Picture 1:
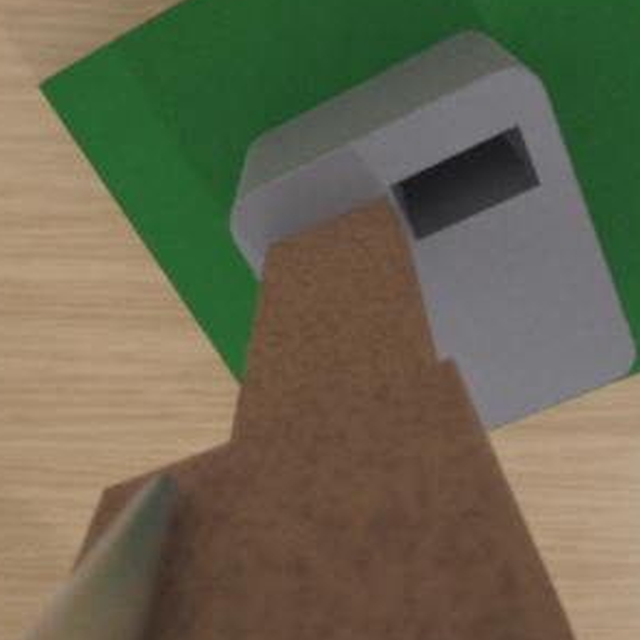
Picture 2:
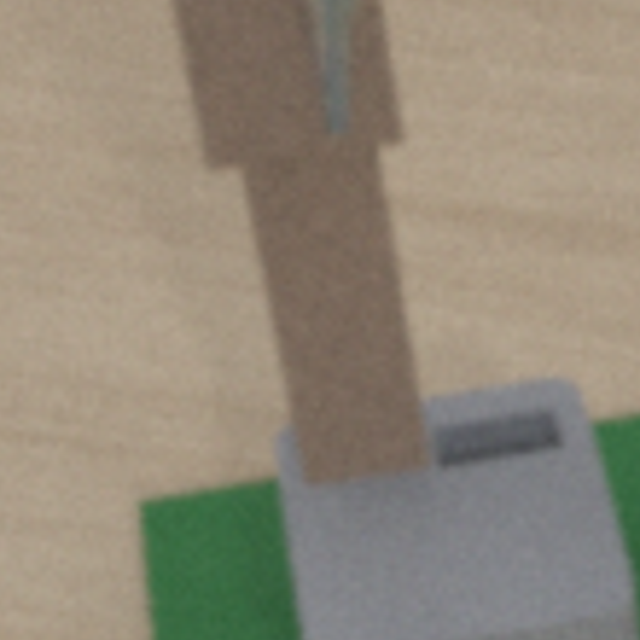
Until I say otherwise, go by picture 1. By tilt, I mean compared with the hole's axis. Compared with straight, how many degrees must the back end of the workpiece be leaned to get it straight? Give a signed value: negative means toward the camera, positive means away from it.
+2°

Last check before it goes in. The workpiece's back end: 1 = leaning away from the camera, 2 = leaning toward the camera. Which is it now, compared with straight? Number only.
2

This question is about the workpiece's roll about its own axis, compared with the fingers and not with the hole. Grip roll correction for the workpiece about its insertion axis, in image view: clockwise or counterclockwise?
counterclockwise

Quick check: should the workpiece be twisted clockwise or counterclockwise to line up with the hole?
counterclockwise

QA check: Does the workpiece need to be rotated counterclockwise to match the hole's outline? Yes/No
Yes

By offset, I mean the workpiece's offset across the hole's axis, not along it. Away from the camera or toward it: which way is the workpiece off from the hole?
away

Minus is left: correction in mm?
27 mm

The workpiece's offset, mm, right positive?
-27 mm
